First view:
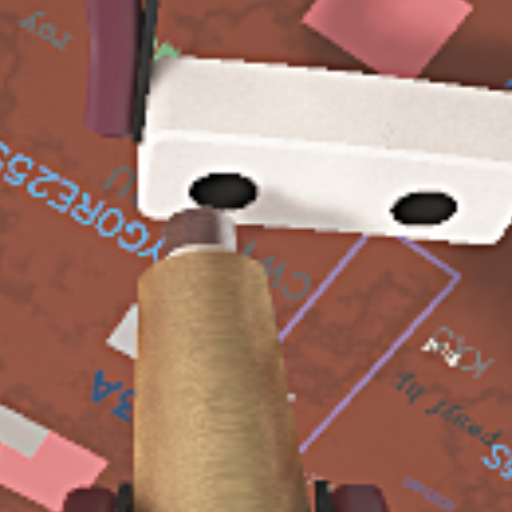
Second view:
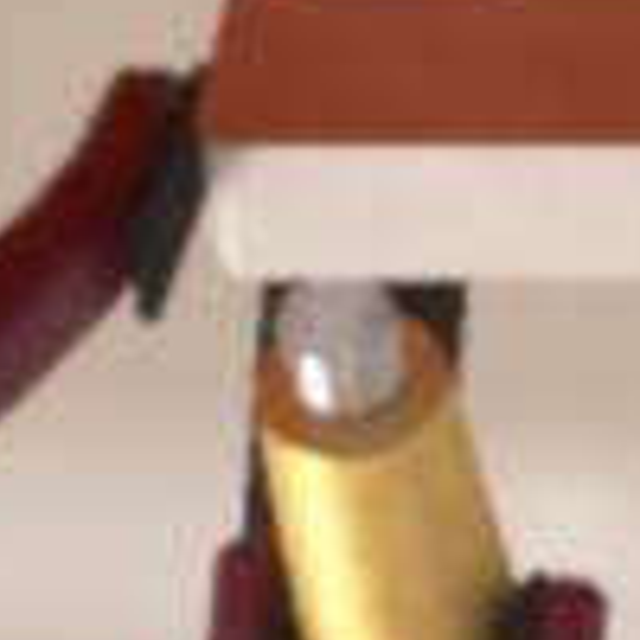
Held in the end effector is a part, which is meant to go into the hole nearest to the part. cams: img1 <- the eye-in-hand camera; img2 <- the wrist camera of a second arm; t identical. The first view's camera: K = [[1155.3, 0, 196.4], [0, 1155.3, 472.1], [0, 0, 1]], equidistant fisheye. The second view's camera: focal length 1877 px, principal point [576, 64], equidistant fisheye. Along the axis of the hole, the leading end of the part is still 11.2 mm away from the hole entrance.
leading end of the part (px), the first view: [198, 225]
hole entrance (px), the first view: [223, 192]
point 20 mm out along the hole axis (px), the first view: [225, 299]
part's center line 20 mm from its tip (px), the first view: [207, 344]
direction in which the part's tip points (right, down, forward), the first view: [-0.07, -0.94, 0.32]
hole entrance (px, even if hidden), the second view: [384, 173]
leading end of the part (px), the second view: [333, 314]
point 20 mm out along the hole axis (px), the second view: [400, 323]
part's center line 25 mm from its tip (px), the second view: [375, 476]
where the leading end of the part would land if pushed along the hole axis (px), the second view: [321, 227]
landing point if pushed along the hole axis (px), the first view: [197, 165]
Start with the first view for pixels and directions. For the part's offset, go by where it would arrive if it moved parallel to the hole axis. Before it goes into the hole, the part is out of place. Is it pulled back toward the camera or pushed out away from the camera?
Pulled back
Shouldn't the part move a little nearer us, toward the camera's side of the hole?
No
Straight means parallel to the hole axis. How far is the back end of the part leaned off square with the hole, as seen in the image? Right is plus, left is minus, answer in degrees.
4°
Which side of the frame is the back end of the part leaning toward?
Right
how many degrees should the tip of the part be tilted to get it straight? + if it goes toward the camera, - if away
-2°
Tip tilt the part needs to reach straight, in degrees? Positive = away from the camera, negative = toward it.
+2°
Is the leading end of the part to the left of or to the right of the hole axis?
left
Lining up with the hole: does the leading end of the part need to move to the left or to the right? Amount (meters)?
right, 0.0041 m
